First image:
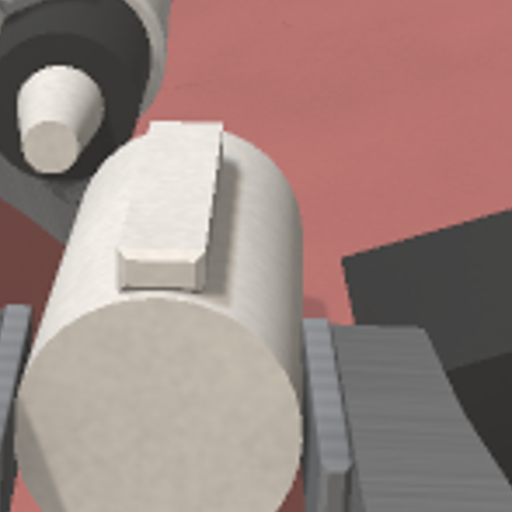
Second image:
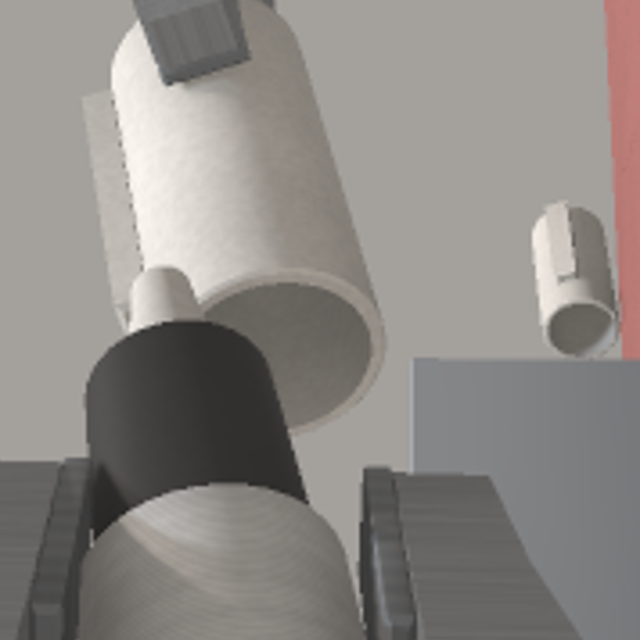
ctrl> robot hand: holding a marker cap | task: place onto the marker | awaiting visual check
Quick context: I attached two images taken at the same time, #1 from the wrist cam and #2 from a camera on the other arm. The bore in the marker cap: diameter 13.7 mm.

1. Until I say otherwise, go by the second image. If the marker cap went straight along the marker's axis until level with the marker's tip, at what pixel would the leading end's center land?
(278, 376)
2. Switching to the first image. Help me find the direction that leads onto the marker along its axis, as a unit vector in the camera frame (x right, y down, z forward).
[0.00, -0.26, 0.97]
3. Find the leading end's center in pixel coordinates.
(190, 232)
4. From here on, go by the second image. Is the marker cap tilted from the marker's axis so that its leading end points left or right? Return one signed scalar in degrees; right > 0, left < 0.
0
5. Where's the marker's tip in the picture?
(161, 289)
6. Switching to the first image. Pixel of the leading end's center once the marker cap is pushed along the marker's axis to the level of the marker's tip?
(190, 224)
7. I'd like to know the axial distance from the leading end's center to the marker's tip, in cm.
0.19
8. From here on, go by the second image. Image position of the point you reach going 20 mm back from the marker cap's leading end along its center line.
(234, 189)
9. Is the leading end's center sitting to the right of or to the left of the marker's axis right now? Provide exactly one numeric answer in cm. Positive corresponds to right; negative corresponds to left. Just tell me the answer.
0.66
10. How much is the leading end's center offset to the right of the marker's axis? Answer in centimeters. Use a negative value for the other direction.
0.66
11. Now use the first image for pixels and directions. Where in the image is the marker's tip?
(50, 147)
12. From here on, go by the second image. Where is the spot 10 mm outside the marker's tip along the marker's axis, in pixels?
(147, 205)
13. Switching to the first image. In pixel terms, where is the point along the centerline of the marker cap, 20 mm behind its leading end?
(173, 331)
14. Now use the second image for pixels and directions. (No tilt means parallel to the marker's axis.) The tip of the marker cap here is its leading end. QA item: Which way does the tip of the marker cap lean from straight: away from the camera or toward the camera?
The tip leans 3° away from the camera.
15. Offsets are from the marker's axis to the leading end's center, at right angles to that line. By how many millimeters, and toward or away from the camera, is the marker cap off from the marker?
9.3 mm away from the camera.
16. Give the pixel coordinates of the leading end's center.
(274, 359)
